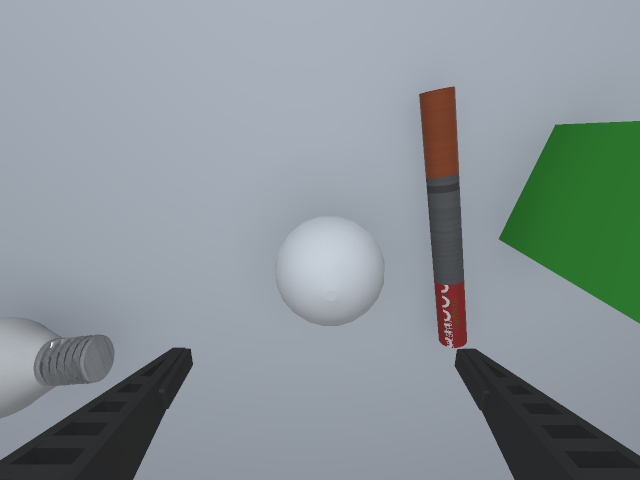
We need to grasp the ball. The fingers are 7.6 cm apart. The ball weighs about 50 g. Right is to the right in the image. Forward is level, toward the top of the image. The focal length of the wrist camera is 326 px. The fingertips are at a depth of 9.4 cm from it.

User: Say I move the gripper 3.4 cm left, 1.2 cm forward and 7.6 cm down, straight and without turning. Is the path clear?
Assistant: No

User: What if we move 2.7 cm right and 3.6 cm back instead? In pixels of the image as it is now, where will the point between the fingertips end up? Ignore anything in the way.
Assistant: (406, 451)

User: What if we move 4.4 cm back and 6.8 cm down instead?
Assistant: (322, 343)

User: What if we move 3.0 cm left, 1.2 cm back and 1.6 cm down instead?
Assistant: (237, 355)

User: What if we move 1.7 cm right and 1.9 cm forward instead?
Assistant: (386, 299)
